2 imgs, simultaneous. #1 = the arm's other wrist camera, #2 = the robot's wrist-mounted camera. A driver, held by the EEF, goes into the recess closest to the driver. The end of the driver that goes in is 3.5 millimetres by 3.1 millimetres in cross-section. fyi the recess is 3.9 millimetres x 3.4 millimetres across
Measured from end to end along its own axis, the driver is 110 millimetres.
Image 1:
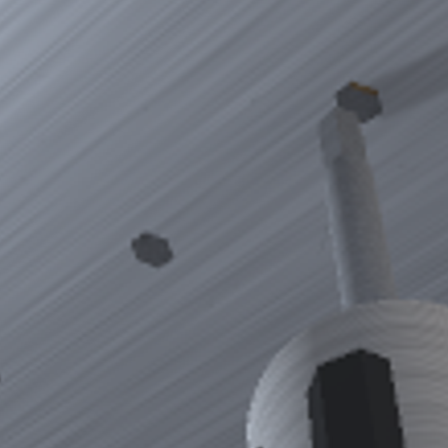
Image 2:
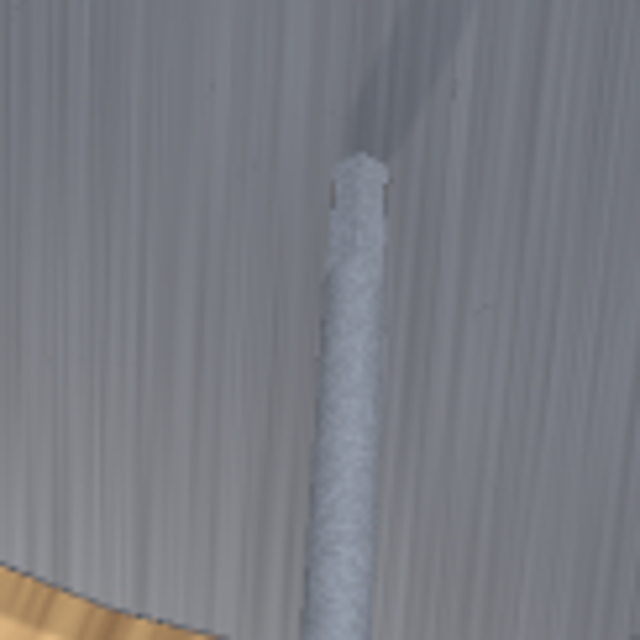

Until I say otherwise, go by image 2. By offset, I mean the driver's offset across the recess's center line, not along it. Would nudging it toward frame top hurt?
Yes
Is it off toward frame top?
Yes
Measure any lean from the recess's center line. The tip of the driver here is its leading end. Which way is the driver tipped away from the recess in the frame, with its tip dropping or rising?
rising
